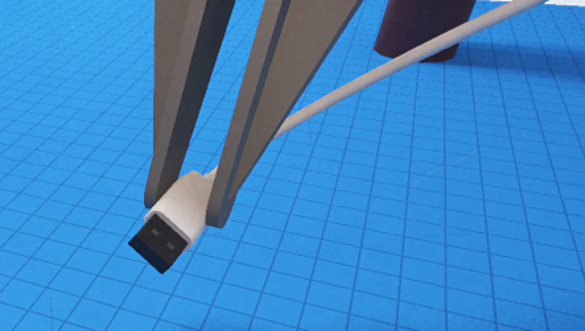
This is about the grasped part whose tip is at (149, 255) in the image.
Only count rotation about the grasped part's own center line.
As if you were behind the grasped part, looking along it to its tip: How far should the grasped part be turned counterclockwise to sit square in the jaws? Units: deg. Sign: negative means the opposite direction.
-32
